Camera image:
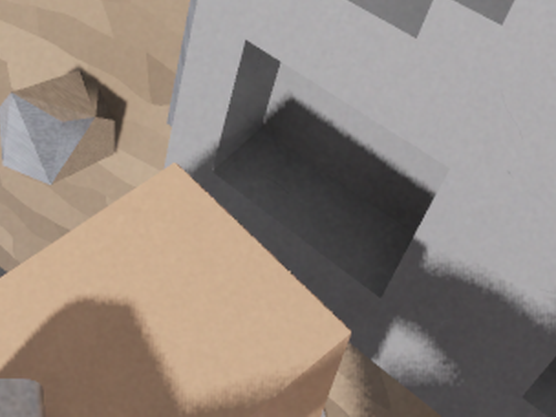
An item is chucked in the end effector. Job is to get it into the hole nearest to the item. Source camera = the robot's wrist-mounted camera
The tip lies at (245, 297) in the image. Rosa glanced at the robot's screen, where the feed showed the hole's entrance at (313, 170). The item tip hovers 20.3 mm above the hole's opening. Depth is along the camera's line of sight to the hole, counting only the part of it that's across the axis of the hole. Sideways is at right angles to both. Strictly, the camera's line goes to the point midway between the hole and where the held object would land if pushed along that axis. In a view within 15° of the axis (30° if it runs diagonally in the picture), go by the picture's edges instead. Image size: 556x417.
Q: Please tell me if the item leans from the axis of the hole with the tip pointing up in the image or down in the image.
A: Down
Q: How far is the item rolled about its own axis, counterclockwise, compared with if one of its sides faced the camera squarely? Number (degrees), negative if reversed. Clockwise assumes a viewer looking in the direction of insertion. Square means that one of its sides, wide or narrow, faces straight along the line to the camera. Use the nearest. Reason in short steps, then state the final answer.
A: Across its tip, its midline runs from (171, 221) to (332, 387)
Square to the camera, that would run from (176, 207) to (322, 397)
So it's rolled about 18° counterclockwise
=> 18
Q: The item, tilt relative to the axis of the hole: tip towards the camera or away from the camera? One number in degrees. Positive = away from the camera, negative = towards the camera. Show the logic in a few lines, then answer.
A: If it were straight, the item would be seen about 59° from end-on
It's seen about 67° from end-on
Its back end leans 67 - 59 = 8° away from the camera, so its tip points towards the camera
=> -8
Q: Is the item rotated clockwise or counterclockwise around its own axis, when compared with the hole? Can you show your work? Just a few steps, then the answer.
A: Across its tip, its midline runs from (171, 221) to (332, 387)
Matched to the hole, that would run from (172, 219) to (331, 388)
So it's rolled about 2° counterclockwise
=> Counterclockwise
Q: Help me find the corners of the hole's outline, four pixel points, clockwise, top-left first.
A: (245, 39), (450, 168), (380, 298), (211, 171)
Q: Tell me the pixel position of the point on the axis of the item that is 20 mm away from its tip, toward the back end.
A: (121, 392)
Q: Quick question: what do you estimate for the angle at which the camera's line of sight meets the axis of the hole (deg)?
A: 51°
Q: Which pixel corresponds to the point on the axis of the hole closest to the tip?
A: (222, 258)
